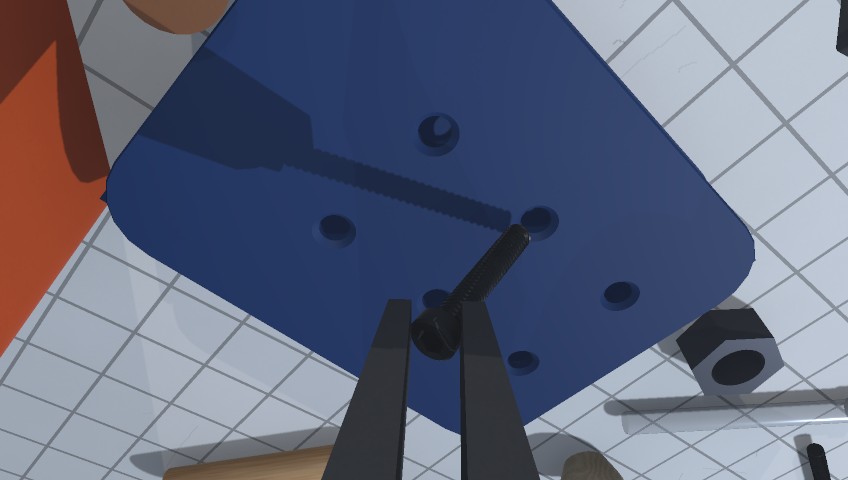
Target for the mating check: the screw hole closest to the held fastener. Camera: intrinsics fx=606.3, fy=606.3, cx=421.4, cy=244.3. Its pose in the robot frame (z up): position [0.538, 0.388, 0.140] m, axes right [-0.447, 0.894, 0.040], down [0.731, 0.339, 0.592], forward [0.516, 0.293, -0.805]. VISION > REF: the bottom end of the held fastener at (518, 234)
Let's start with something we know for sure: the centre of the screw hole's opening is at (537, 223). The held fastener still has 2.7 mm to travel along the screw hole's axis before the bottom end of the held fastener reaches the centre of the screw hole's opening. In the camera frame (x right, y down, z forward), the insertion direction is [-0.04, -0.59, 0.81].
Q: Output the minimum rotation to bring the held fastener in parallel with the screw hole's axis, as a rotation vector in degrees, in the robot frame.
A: [-30, -14, 0]

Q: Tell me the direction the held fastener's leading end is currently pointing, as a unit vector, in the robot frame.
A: [-0.23, 0.50, -0.84]

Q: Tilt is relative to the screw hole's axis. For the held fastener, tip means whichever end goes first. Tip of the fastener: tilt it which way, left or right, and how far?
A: 30° to the left

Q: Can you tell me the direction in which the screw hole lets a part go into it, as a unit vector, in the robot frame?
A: [0.00, 0.00, -1.00]

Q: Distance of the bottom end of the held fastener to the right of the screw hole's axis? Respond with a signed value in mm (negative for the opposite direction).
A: -5

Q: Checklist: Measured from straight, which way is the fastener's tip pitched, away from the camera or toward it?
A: The tip is pitched 14° away from the camera.

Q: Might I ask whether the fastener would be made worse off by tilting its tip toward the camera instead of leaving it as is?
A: No

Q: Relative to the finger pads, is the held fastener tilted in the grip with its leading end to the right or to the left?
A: right

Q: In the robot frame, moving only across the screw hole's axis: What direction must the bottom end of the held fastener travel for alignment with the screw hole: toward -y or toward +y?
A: +y

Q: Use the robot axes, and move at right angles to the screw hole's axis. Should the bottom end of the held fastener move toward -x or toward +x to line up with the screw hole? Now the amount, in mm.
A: -x, 3 mm

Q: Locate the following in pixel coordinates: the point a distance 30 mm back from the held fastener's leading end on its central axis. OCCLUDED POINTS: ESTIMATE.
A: (454, 312)

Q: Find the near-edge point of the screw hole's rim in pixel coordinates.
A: (533, 211)

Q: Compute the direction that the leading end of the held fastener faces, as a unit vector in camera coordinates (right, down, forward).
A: [0.51, -0.49, 0.70]

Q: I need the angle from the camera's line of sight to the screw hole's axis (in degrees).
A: 37°

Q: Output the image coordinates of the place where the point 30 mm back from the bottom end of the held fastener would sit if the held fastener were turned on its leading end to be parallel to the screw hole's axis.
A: (546, 330)

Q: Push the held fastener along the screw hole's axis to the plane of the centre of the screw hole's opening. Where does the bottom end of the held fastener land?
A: (516, 228)

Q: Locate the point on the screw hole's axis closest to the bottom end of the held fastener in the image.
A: (539, 230)
